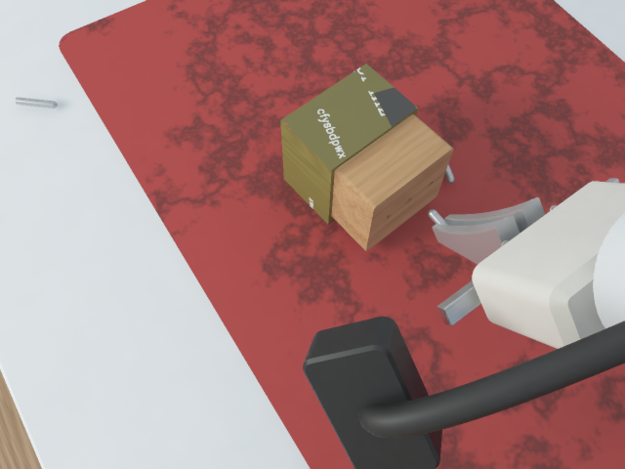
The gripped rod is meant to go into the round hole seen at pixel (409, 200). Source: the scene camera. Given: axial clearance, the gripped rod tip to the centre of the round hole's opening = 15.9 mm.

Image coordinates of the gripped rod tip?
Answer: (429, 210)
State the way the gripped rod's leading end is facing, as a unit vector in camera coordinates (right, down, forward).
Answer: [-0.64, -0.75, 0.19]
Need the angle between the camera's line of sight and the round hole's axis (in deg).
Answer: 73°
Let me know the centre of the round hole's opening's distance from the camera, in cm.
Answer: 40.6 cm
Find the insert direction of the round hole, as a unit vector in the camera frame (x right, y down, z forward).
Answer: [-0.65, -0.68, 0.35]
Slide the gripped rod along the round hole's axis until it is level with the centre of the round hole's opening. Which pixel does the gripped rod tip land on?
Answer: (411, 193)
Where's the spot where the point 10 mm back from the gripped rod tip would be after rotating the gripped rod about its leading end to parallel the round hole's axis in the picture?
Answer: (441, 221)
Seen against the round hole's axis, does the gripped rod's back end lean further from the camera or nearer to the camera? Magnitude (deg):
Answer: Hard to tell from this view: probably between 2° nearer and 26° further. A closer look or another angle would help.
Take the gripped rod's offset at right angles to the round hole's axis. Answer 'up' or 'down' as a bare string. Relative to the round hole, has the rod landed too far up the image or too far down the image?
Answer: up
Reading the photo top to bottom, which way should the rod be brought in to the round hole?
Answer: Toward the bottom
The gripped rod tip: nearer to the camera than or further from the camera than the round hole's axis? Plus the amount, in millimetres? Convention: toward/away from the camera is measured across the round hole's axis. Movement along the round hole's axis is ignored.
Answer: Unclear from this view: probably between 13.0 mm nearer and 3.0 mm nearer. I'd look again from closer, or from another side.
